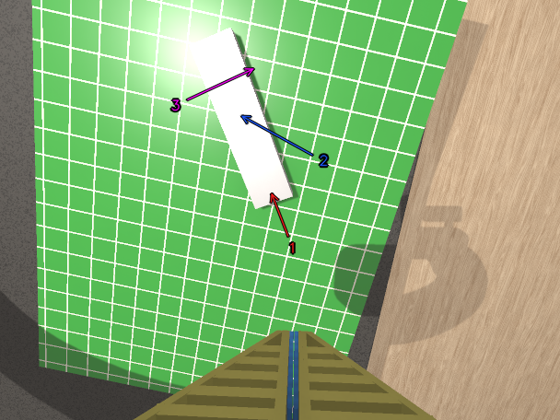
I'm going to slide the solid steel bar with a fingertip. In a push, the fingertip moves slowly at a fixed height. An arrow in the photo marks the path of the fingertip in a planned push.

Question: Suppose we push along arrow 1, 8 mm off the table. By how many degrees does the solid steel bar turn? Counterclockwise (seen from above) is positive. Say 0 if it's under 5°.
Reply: 0
